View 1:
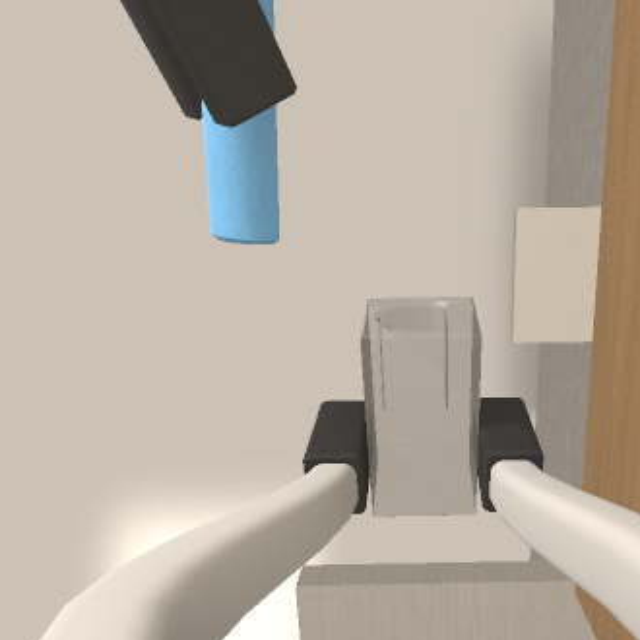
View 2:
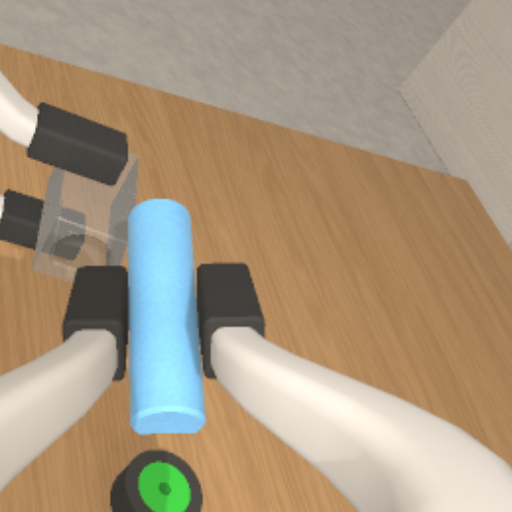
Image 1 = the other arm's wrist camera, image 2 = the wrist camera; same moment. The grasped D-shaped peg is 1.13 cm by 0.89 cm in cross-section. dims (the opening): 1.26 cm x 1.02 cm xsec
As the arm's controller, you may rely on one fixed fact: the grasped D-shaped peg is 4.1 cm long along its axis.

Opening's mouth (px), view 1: [420, 314]
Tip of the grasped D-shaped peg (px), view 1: [250, 238]
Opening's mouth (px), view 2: [81, 258]
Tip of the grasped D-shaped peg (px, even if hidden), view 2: [159, 218]
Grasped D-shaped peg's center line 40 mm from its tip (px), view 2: [167, 418]
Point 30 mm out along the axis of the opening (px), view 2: [68, 371]
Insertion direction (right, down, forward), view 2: [0.01, -0.78, 0.63]
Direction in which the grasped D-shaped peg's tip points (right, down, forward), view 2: [-0.03, -0.85, 0.53]
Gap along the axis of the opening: 9.9 mm
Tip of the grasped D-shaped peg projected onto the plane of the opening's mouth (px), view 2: [159, 183]
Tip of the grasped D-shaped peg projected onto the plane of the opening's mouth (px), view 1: [260, 304]

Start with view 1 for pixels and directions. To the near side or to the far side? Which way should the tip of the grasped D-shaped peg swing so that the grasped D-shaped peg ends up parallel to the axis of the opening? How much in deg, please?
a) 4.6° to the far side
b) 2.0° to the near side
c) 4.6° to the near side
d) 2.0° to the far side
a

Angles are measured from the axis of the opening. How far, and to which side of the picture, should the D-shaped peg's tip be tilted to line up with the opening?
5.8° to the right

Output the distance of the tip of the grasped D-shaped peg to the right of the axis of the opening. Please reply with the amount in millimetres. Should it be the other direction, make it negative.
-24.1

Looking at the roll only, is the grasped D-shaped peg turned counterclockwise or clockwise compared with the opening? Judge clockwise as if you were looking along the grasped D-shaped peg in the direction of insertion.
Counterclockwise

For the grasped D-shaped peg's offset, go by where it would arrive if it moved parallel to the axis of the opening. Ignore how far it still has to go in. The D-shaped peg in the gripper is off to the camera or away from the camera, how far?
Away from the camera, 9.3 mm.
